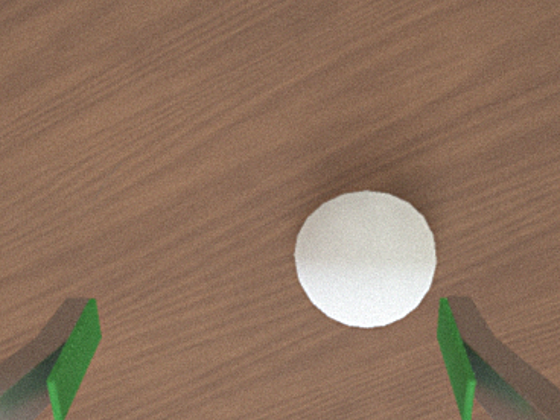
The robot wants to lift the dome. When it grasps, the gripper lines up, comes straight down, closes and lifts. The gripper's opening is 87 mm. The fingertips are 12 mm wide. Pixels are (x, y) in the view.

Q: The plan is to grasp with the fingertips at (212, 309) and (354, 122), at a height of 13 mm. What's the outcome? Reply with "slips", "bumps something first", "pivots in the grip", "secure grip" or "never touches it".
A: never touches it
